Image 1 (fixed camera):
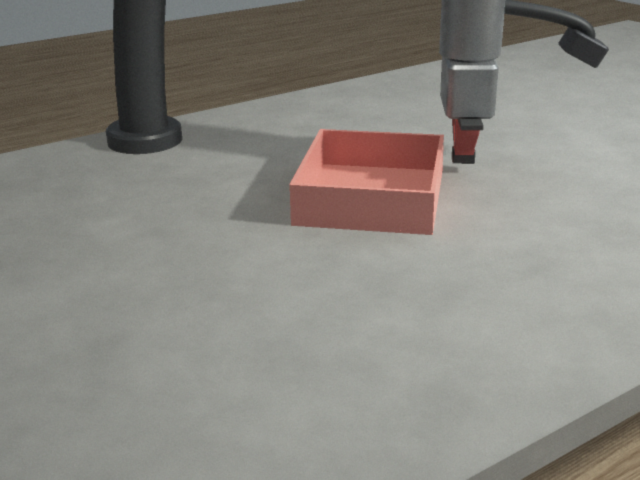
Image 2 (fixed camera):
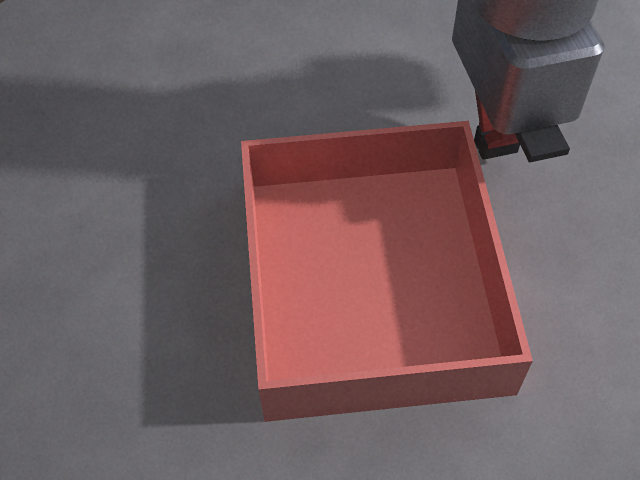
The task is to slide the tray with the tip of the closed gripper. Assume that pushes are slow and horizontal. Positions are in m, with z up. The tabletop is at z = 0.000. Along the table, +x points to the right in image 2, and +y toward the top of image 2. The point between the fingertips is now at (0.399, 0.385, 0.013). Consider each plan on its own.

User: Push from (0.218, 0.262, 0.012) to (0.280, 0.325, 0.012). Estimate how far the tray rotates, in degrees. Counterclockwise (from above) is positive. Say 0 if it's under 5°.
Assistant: -17

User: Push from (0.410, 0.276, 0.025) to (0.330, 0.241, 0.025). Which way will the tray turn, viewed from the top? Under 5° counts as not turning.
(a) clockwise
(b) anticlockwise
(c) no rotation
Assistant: a

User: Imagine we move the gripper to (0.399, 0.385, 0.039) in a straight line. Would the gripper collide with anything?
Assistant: No
